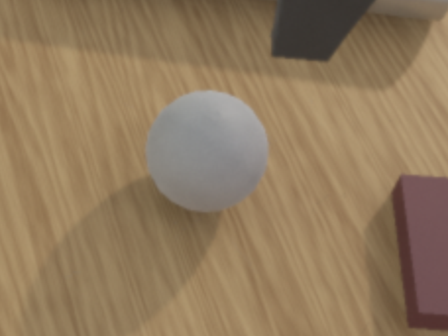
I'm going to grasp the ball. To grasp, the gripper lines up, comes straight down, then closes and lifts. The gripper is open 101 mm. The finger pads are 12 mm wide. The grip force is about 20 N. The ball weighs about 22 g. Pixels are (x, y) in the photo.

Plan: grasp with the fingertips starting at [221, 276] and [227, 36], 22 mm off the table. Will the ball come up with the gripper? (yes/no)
yes
